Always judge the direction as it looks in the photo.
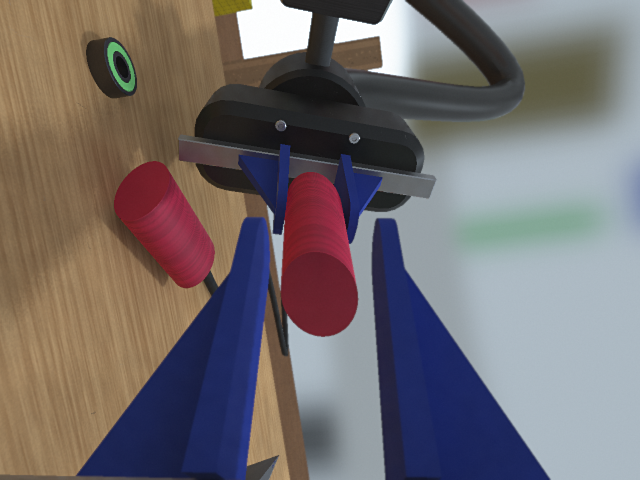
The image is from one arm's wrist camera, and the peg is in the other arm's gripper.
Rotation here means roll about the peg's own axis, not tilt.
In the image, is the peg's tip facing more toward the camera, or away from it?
toward

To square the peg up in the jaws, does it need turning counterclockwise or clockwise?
clockwise
